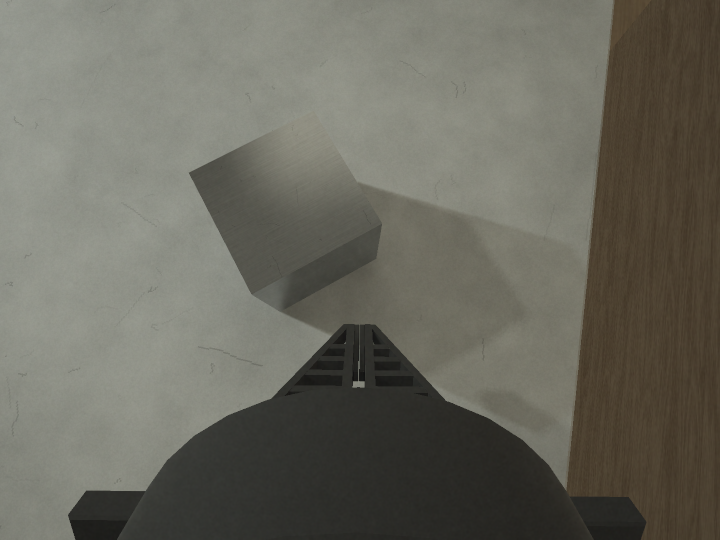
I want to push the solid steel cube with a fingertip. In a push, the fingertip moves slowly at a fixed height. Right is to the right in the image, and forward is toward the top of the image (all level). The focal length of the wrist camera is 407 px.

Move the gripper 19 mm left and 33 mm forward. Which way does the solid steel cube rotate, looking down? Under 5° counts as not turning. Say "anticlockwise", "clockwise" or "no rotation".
no rotation

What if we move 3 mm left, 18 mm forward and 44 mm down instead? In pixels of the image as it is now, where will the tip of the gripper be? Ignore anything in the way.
[352, 299]

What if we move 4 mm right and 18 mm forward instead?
[369, 283]

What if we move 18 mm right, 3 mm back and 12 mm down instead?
[401, 337]

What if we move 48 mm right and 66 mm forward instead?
[473, 171]
